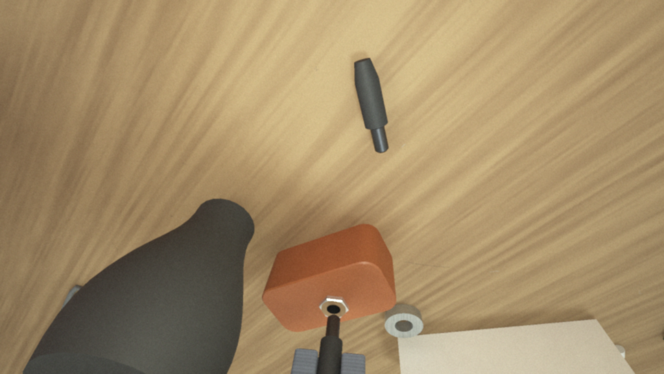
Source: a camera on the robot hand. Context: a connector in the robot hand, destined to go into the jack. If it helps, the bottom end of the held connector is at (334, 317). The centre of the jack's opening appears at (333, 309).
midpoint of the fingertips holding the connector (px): (329, 359)
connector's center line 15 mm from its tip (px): (330, 351)
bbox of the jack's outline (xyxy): [326, 304, 340, 314]
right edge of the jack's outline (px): (340, 310)
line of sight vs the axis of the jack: 51.0°
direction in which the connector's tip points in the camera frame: [0.09, -0.55, 0.83]
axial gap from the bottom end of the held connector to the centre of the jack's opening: 4.2 mm

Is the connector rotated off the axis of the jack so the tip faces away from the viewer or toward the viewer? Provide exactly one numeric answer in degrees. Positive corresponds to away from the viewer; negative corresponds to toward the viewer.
-3.1
